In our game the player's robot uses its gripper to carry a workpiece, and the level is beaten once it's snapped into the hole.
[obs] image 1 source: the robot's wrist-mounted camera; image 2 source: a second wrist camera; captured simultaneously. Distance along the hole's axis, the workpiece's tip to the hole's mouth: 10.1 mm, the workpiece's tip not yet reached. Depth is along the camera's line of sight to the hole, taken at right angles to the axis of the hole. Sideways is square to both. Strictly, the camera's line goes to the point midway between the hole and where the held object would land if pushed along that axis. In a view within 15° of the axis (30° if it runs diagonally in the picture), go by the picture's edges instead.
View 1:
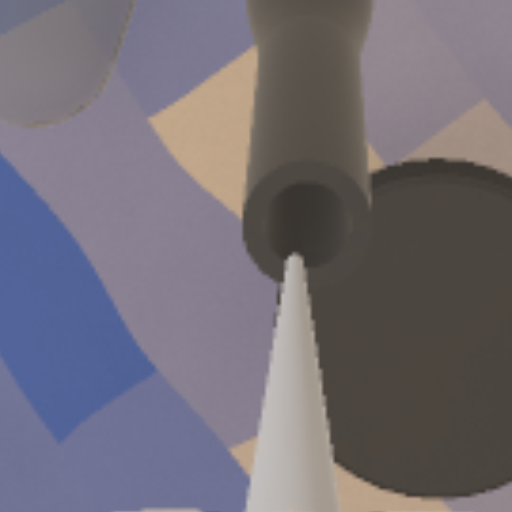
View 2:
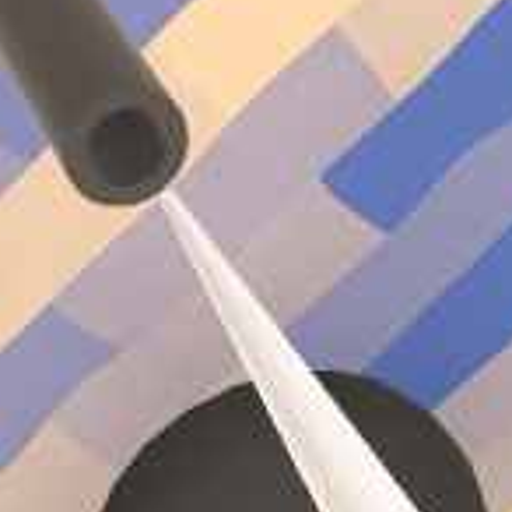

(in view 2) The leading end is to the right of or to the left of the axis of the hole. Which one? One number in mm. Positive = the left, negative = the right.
-0.7
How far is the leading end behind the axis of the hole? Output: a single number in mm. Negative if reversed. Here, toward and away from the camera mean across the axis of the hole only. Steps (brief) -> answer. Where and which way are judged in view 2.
View 2: leading end at [167, 197], hole at [126, 148]
View 1: leading end at [295, 262], hole at [307, 225]
Let g be the gap along the axis, d the offset away from view 2's camera, and s the offset to the right in view 2
s ≈ 0.7 mm
In view 2 it looks 4.8 mm out along the axis: 0.53 g + 0.85 d = 4.8
In view 1 it looks -0.9 mm across the axis (right is positive): 0.9 d - 0.43 s = -0.9
Solving: g = 10.1 mm, d = -0.7 mm
Answer: -0.7
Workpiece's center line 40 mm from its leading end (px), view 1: [293, 482]
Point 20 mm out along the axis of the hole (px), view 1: [306, 311]
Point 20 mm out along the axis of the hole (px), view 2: [205, 273]
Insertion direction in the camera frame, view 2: [-0.31, -0.61, 0.73]
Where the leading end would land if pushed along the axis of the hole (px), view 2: [129, 137]
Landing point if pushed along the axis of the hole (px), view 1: [296, 221]
